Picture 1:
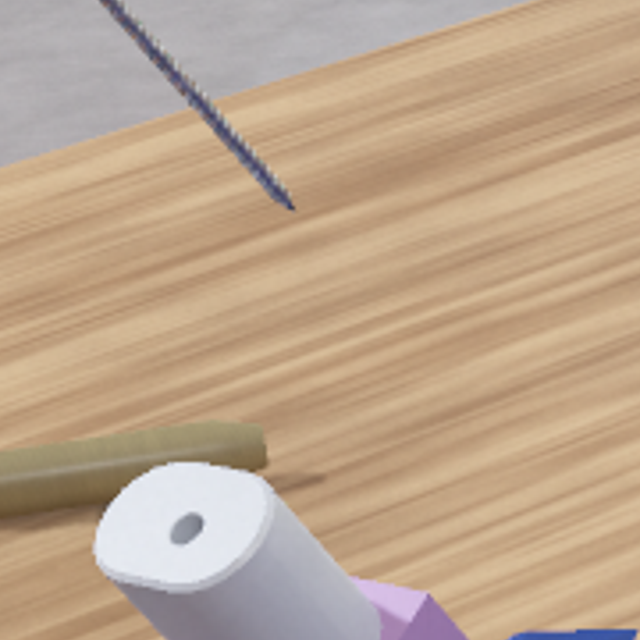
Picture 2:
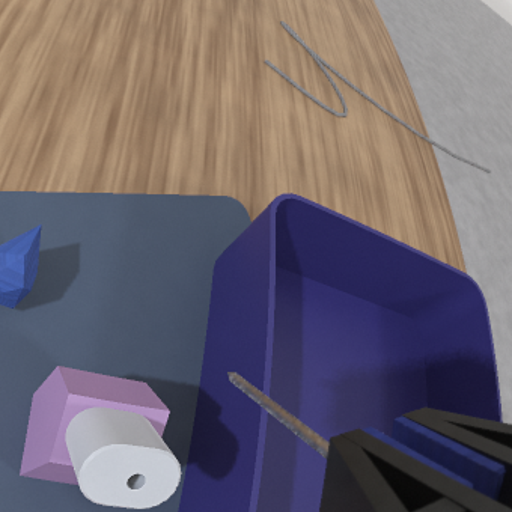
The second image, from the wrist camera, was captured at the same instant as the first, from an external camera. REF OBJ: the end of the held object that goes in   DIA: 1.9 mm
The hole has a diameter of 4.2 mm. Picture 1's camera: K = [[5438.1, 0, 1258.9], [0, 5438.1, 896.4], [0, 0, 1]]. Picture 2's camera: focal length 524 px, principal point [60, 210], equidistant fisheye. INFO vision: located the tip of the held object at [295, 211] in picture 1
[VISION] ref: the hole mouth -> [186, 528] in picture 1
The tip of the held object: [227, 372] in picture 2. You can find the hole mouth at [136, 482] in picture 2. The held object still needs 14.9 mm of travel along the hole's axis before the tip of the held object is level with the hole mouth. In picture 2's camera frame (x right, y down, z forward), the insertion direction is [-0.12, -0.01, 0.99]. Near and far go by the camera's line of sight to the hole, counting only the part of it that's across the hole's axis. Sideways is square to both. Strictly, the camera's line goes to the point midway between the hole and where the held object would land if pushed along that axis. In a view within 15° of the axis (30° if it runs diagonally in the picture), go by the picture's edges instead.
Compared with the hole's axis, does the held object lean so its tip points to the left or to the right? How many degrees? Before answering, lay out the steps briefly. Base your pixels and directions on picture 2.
Tip at [227, 372]
30 mm back along its center line: [308, 435]
If it were straight, that would be at [316, 434]
The difference has a component of 8.3 px to the left
At about 6.12 px/mm, that's 8.3 / 6.12 = 1.4 mm
Its back end leans asin(1.4 / 30) = 3° that way, so its tip points to the right
=> 3 deg right

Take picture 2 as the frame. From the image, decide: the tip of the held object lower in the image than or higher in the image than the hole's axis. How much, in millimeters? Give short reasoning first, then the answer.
Tip at [227, 372], hole at [136, 482]
Gap along the axis ≈ 14.9 mm
Pushed straight in, it lands at [198, 352]
Its miss has a component of 125.4 px toward the top of the picture
Scale that way ≈ 4.2 px/mm
Offset = 125.4 / 4.2 = 29.9 mm
=> 29.9 mm higher
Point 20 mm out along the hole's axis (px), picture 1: [82, 413]
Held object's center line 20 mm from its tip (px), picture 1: [187, 88]
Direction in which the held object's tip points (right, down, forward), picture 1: [0.43, 0.55, 0.72]
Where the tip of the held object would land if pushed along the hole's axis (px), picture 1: [367, 299]
